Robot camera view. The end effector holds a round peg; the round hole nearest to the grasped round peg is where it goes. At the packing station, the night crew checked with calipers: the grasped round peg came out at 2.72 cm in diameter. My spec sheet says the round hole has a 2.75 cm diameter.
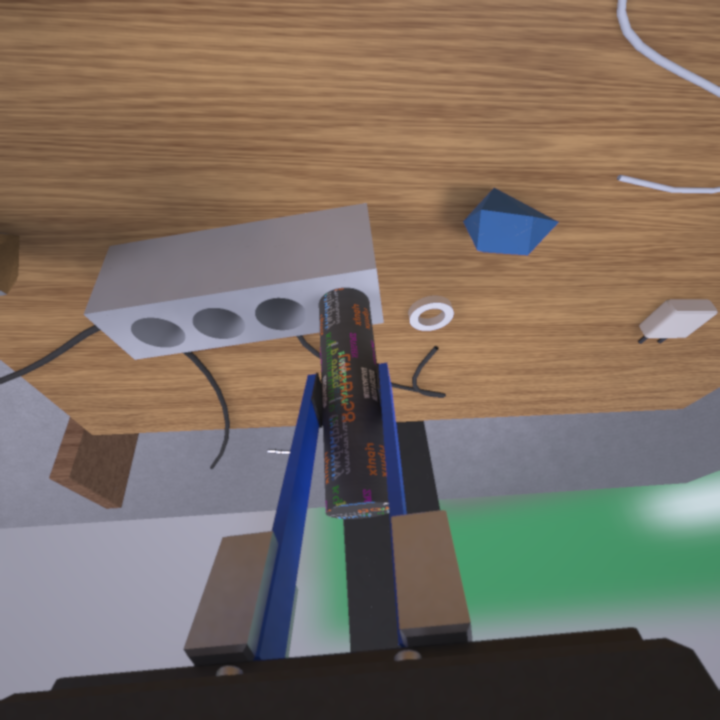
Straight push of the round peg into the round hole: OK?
Yes. It's lined up and straight, so guide it straight in.

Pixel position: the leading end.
(344, 305)

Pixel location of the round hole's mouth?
(344, 305)

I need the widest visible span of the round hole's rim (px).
51 px

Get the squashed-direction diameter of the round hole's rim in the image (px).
34 px

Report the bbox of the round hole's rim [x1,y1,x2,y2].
[318, 287, 369, 321]

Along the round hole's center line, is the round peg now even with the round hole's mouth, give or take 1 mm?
yes

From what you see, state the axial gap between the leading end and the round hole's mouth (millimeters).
0.2 mm

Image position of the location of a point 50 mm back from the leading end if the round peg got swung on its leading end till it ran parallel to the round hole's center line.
(350, 387)

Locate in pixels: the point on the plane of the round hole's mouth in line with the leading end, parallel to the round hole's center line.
(344, 305)

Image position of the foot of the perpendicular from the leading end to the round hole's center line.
(344, 305)
